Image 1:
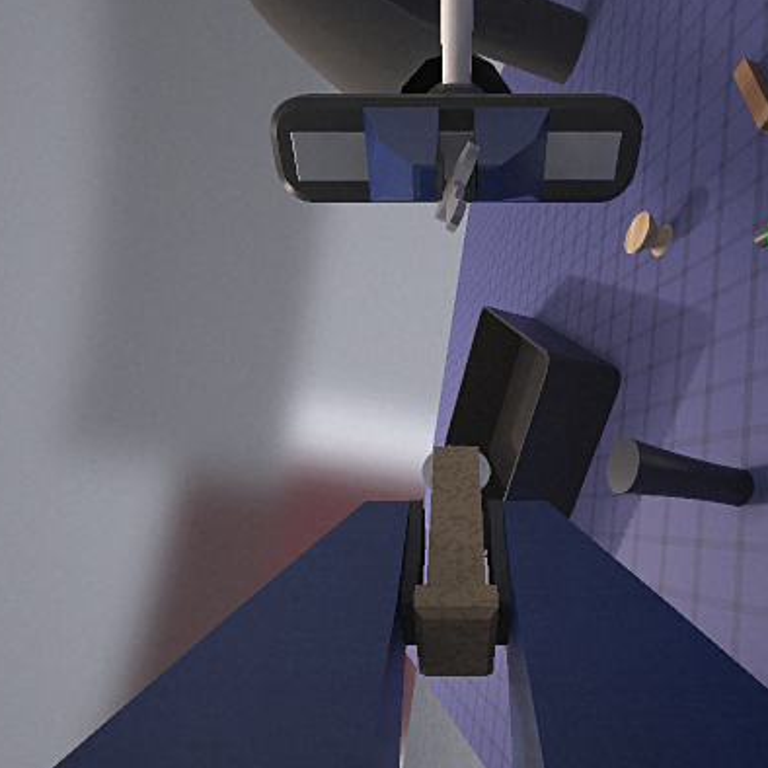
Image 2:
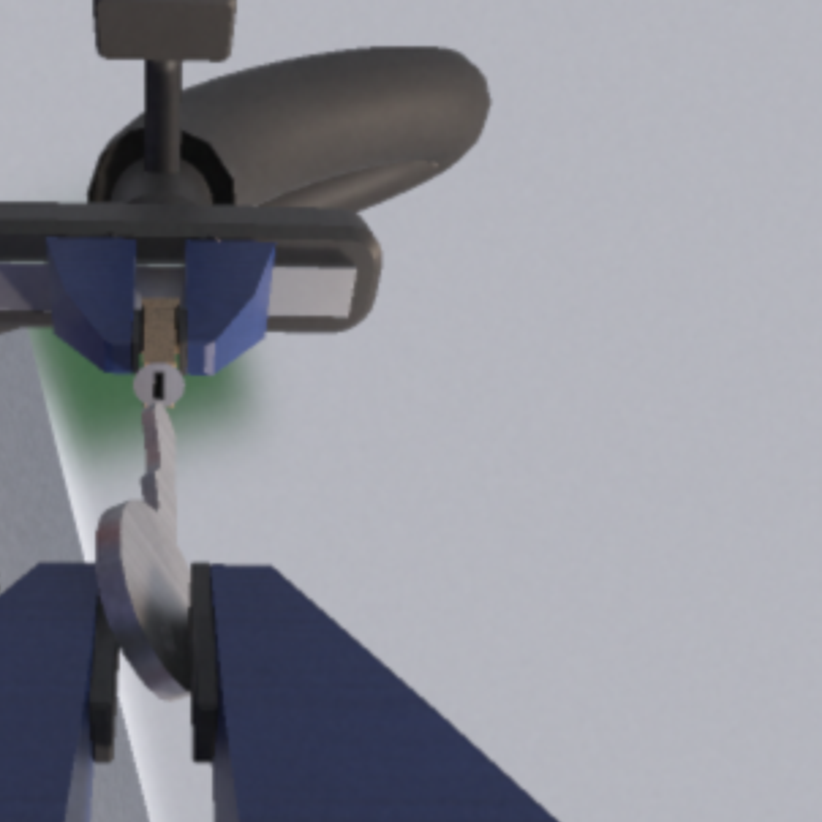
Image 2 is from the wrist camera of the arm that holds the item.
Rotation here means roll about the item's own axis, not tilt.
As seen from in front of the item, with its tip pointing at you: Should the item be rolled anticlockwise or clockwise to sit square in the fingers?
anticlockwise
